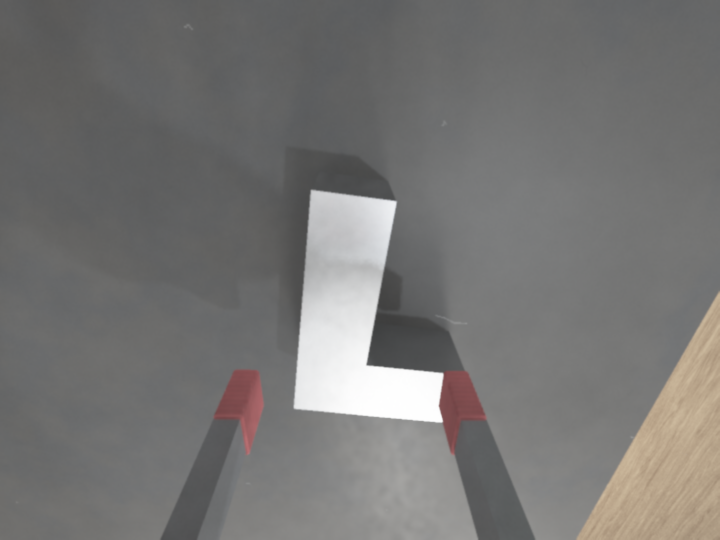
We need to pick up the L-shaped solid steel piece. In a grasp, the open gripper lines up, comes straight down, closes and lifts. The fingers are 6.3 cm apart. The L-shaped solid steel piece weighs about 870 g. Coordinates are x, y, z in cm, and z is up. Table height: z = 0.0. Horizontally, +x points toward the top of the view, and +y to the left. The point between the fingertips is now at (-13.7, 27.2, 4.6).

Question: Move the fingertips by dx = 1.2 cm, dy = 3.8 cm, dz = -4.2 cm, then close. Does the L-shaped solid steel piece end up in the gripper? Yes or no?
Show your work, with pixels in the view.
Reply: Open fingertips: (193, 298) and (336, 300)
Their height above the table: 0.5 cm
Way in: a finger hits the L-shaped solid steel piece at (335, 351).
Answer: No

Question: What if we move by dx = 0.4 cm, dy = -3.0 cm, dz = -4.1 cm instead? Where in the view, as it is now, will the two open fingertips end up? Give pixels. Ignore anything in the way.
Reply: (347, 313) and (486, 315)
